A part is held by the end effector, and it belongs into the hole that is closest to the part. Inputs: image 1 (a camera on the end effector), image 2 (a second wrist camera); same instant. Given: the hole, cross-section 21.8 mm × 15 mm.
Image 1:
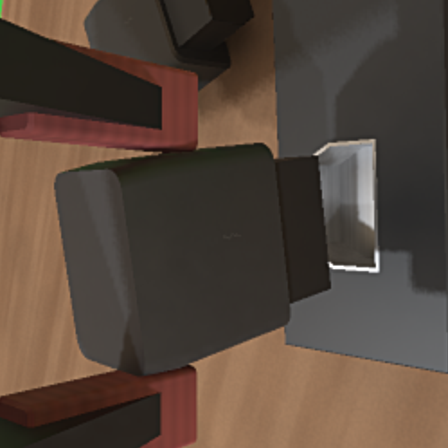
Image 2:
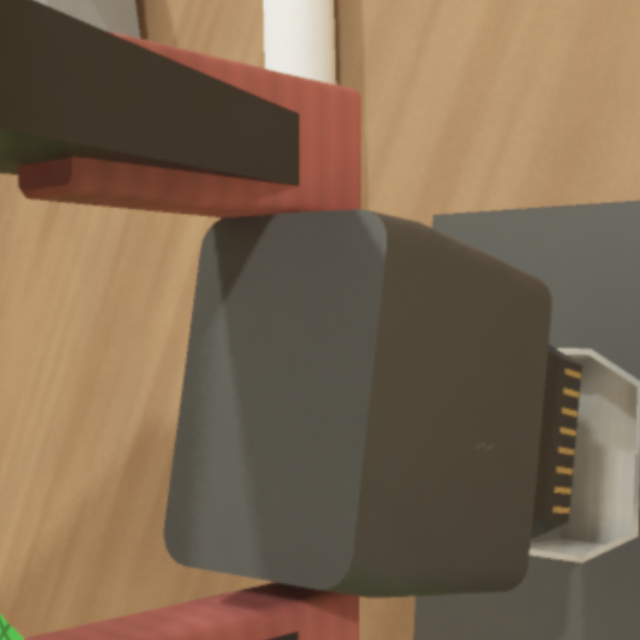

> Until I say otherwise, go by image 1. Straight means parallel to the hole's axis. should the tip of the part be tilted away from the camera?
yes
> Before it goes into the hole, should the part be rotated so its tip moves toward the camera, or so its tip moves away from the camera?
It should be rotated so its tip moves away from the camera.
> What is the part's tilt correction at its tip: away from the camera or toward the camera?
The tip needs 5.5° away from the camera.
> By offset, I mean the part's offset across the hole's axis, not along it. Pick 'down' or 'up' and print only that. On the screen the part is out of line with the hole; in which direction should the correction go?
up
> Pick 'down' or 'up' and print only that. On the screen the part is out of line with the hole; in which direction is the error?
down
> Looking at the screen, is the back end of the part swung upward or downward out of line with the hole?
downward
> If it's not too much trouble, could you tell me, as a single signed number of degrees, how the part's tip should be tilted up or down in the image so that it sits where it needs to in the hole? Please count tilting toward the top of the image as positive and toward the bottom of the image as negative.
-5.4°
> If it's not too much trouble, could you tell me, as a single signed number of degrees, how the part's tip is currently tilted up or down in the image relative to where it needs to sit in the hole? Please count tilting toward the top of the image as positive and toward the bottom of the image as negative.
+5.4°
